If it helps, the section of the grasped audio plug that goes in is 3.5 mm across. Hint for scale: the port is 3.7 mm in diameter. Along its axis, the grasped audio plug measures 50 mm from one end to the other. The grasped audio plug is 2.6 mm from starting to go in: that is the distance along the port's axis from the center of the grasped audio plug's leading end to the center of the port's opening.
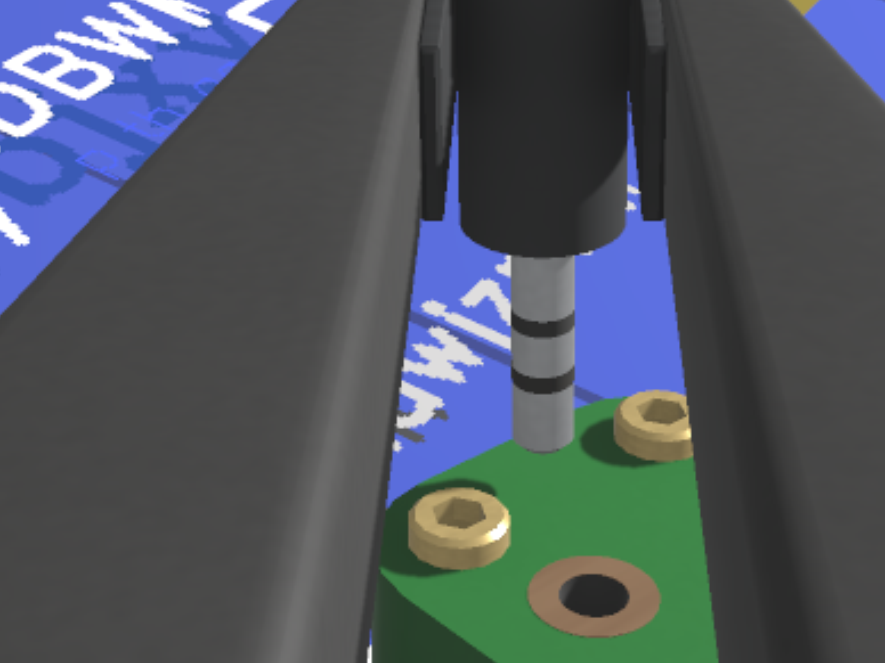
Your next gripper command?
Tilt the grasped audio plug's tail end 2 degrees right, pivoting on its tip. Shift the grasped audio plug 3.2 mm right and 10.4 mm closer to the camera. Then push it straight in.
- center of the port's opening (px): [593, 595]
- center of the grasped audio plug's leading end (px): [542, 442]
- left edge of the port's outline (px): [558, 594]
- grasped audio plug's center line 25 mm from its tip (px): [542, 29]
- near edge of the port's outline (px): [593, 617]
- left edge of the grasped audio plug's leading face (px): [521, 441]
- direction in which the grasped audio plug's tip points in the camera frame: [0.00, 0.93, 0.37]
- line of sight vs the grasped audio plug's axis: 58 degrees
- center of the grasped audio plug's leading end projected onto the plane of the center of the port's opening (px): [541, 480]
